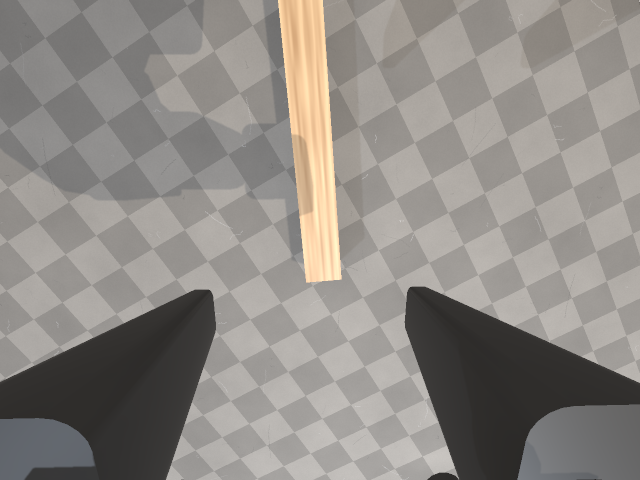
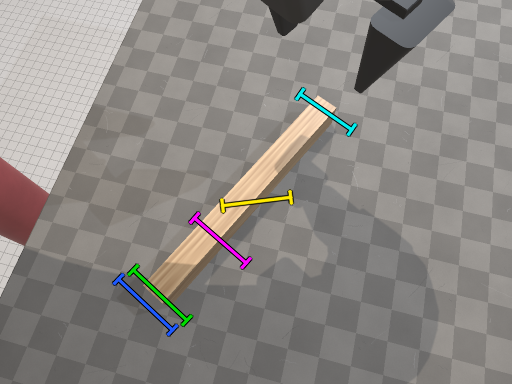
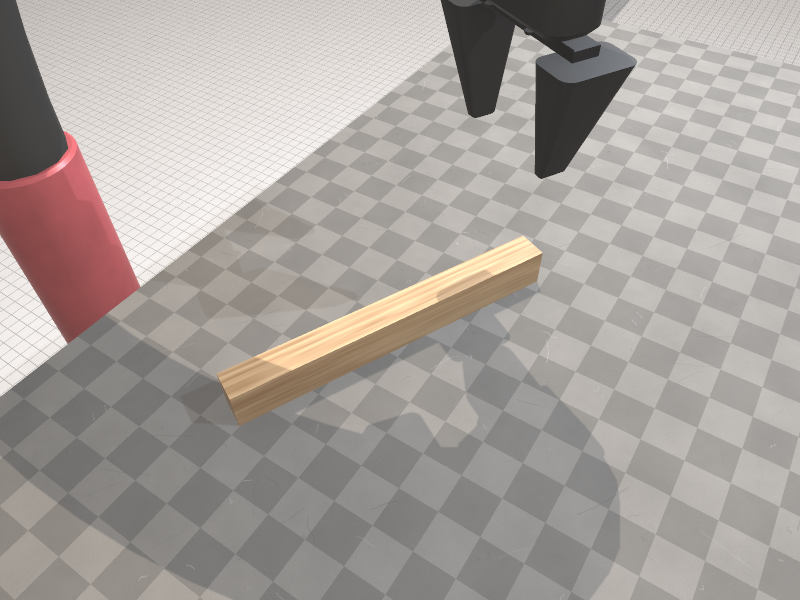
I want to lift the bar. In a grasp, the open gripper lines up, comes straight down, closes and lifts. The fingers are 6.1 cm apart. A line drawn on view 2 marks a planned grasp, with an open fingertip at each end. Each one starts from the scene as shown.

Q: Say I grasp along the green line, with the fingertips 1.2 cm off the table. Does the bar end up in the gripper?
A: Yes.

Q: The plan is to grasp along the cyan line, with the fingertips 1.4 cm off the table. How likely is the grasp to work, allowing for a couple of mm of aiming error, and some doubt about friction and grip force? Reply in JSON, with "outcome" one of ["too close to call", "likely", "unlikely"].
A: {"outcome": "likely"}

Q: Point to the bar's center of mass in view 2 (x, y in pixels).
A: (248, 194)

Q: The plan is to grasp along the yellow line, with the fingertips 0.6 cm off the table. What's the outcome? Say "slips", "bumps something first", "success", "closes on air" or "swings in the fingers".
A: bumps something first

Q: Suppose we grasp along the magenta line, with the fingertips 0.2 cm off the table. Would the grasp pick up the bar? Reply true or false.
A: true
